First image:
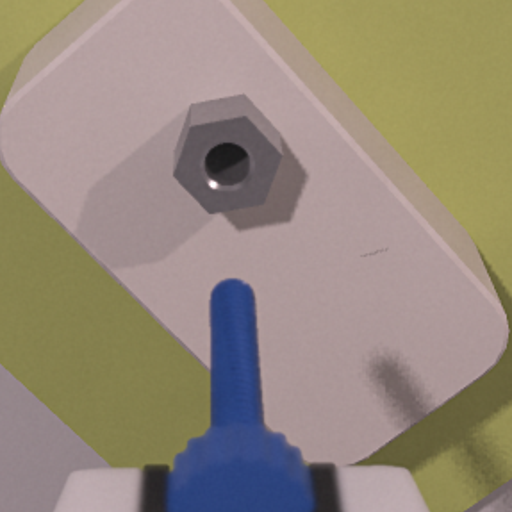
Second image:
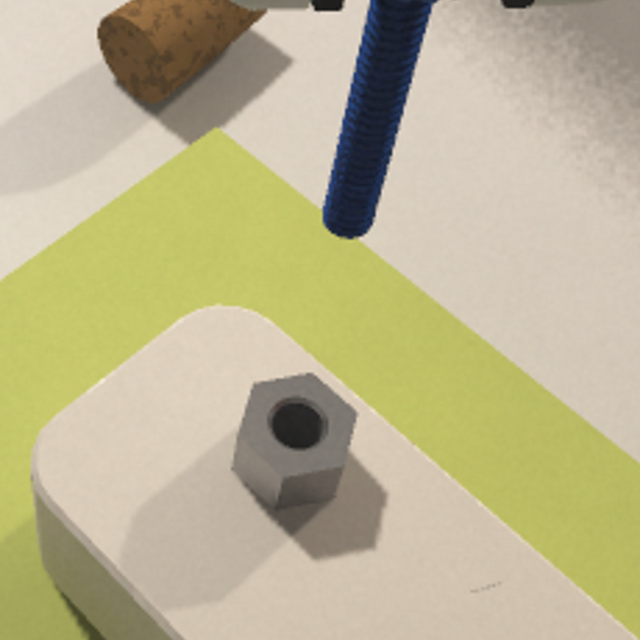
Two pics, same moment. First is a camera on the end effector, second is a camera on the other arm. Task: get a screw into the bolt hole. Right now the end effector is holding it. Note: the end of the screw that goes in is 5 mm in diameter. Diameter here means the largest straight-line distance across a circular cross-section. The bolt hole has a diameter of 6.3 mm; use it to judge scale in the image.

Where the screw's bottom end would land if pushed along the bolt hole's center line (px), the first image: (227, 161)
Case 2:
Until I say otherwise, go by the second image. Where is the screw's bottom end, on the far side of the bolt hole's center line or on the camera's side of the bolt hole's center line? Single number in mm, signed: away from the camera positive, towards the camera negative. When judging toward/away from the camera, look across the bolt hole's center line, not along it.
1
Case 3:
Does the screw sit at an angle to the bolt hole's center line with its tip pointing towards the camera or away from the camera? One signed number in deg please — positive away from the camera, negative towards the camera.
0
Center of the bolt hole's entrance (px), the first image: (227, 165)
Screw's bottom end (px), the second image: (346, 220)
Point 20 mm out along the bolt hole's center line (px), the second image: (320, 336)
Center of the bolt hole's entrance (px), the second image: (298, 423)
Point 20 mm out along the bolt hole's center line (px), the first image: (229, 226)
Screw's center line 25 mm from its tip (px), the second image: (393, 33)
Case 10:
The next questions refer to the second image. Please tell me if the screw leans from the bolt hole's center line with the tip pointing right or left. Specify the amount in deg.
0°
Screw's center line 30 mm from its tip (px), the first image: (238, 456)
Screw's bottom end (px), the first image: (232, 297)
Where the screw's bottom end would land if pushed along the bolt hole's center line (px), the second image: (297, 419)
